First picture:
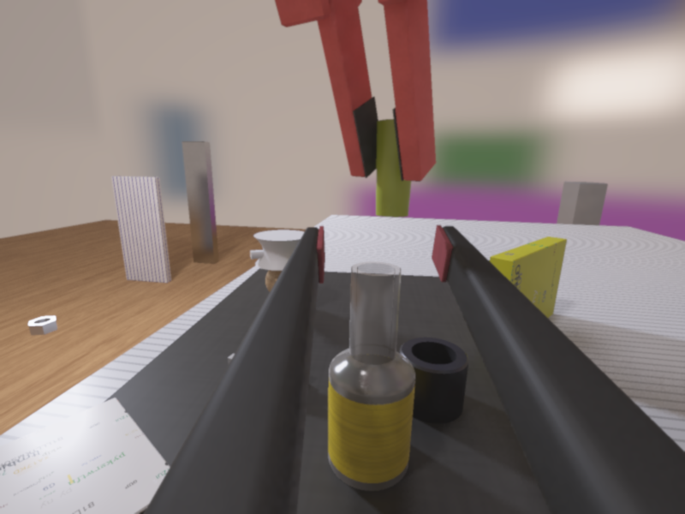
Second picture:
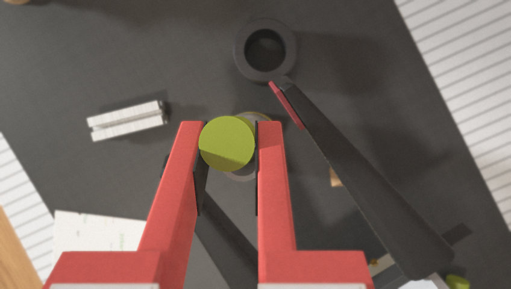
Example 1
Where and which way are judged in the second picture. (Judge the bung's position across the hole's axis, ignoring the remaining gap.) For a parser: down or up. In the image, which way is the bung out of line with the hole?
up
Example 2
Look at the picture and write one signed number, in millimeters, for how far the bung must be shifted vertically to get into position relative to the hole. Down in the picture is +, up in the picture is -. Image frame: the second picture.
+12.0 mm
